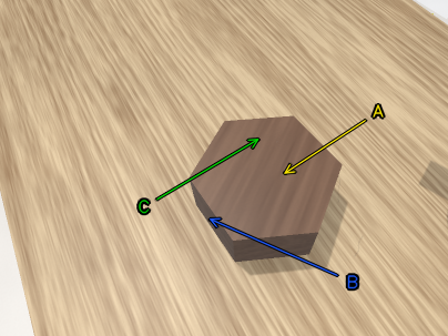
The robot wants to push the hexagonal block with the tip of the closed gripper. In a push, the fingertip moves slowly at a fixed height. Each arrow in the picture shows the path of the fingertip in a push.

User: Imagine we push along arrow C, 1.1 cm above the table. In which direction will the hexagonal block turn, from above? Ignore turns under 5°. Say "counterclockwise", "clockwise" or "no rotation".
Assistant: clockwise
